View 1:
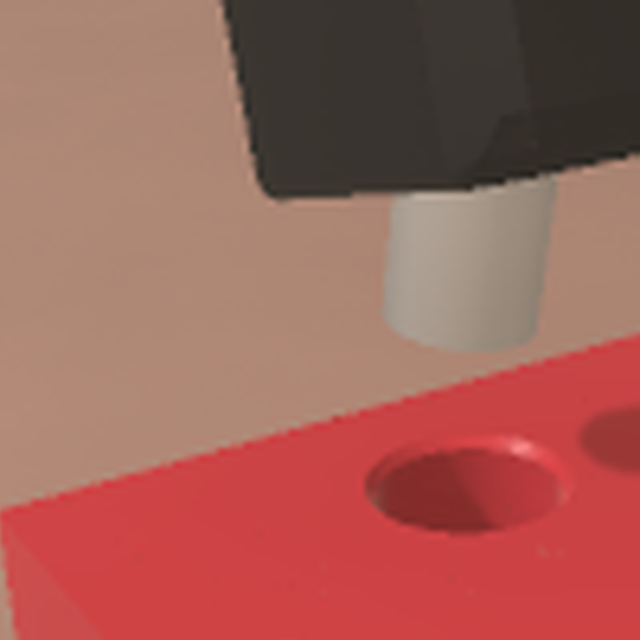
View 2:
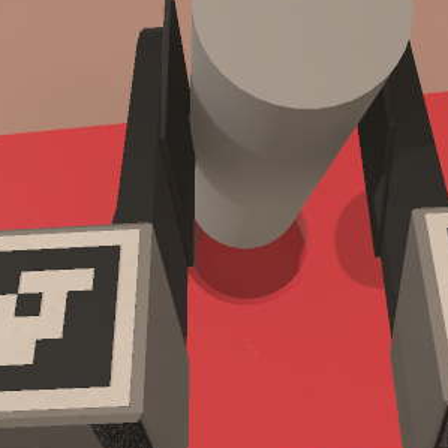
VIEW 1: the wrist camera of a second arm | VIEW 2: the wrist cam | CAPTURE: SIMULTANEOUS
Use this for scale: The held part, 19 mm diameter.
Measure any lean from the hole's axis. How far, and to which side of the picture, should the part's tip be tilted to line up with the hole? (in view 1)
8° to the right
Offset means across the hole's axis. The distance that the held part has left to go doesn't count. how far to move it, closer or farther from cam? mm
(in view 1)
closer, 3 mm
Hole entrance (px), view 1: (468, 481)
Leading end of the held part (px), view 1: (460, 318)
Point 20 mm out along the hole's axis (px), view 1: (465, 334)
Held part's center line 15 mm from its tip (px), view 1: (473, 201)
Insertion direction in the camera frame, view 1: [0.02, 0.86, 0.51]
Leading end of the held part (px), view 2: (244, 192)
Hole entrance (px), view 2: (247, 235)
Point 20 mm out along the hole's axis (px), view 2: (241, 209)
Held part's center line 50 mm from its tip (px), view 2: (273, 99)
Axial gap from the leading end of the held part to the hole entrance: 21 mm
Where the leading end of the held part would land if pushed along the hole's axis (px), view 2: (250, 221)
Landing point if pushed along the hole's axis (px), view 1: (464, 471)
